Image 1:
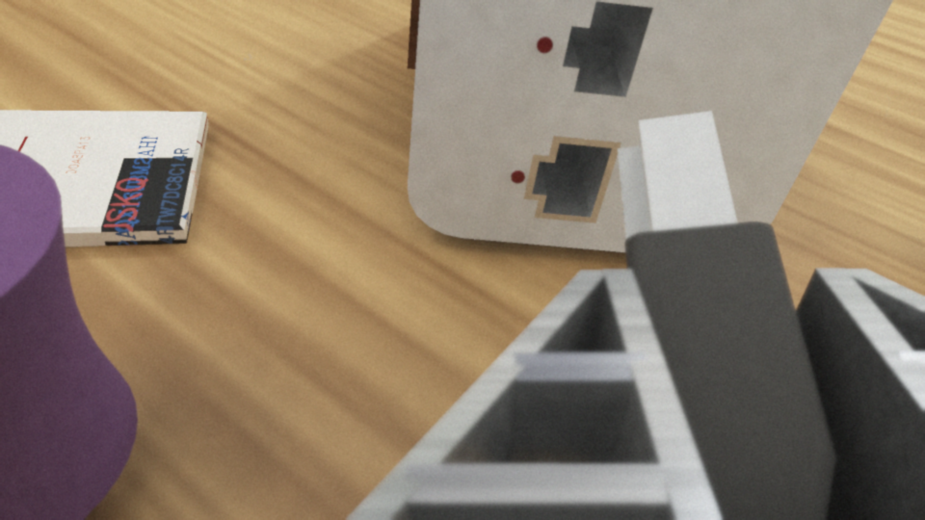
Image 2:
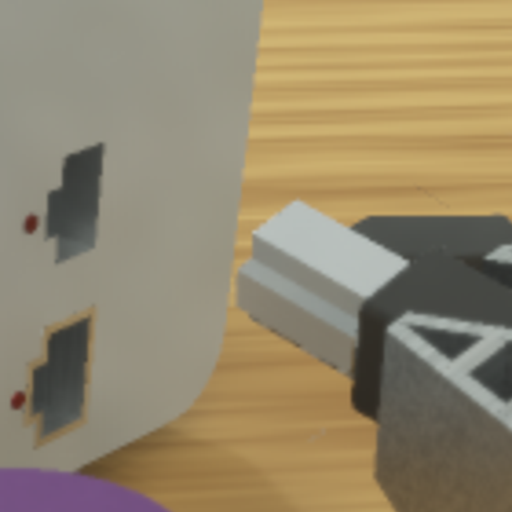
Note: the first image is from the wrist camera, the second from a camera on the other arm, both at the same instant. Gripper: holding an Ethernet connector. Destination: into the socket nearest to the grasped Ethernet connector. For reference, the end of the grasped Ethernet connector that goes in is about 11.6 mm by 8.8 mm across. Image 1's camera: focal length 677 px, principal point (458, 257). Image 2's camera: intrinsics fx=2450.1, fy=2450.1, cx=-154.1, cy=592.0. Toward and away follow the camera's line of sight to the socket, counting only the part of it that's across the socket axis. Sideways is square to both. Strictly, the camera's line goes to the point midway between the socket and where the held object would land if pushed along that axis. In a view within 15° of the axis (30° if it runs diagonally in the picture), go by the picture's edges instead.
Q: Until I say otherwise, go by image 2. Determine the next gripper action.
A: Tilt the Ethernet connector's rear end 10 deg up in the image, pivoting on its tip. Roll it 20 deg clockwise, as seen from its rear end. Shift the Ethernet connector 1 mm down in the image and 3 mm closer to the camera. Then push it straight in.
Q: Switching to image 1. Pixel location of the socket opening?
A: (611, 51)
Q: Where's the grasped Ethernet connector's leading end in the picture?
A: (674, 158)
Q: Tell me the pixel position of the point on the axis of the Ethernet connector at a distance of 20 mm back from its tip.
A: (702, 325)
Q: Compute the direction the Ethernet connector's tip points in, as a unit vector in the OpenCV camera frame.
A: [0.08, -0.79, 0.61]
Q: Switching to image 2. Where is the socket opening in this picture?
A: (79, 203)
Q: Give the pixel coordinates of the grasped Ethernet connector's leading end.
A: (270, 258)
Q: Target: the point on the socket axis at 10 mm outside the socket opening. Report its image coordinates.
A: (156, 228)
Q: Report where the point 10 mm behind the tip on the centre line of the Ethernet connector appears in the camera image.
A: (348, 303)
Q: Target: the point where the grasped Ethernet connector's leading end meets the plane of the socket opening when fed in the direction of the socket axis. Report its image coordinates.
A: (97, 201)
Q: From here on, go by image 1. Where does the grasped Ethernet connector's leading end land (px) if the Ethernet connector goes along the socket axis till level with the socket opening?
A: (635, 58)
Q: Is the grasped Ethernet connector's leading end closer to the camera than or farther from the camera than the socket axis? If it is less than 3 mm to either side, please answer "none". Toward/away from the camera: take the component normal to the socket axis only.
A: none
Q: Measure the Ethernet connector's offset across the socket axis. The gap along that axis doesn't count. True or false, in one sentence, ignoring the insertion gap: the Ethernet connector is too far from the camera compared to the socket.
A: True, it is too far from the camera.
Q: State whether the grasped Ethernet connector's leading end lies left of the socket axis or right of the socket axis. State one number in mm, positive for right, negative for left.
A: 2
